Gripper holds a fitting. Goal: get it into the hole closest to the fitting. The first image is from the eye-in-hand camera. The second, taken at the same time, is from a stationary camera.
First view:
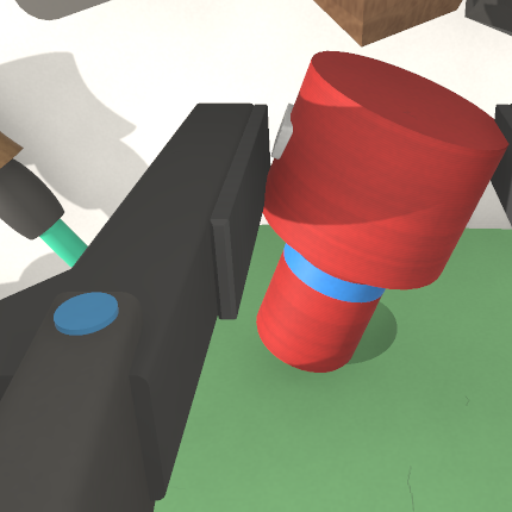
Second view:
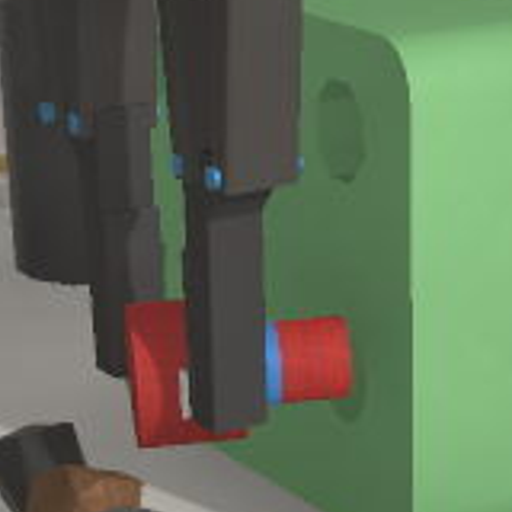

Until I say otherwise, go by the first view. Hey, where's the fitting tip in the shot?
(304,335)
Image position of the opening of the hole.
(342,324)
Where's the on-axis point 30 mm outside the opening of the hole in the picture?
(345,181)
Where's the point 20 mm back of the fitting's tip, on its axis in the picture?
(345,243)
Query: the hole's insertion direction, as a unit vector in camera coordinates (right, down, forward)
[-0.02, 0.91, 0.42]
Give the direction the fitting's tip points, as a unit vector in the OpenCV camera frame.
[-0.36, 0.86, 0.36]
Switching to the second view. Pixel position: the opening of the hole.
(343,376)
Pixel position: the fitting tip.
(345,356)
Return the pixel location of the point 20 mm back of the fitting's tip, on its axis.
(254,364)
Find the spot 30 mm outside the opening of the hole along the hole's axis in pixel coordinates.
(222,397)
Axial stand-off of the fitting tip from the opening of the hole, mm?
3 mm
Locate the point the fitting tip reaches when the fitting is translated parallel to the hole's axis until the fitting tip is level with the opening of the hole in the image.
(357,354)
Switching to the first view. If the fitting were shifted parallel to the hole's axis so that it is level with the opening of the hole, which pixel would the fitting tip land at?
(304,349)
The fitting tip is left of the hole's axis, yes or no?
yes
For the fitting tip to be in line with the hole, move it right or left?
right
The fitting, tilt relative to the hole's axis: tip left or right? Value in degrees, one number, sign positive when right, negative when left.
-20
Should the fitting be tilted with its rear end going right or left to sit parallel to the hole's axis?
left
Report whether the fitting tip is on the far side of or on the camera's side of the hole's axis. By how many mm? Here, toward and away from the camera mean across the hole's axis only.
7 mm to the camera's side
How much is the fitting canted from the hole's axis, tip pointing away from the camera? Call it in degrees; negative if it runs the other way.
-2
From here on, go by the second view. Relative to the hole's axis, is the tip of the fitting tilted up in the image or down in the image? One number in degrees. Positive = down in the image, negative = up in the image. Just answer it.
4
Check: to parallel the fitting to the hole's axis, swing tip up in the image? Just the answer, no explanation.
yes
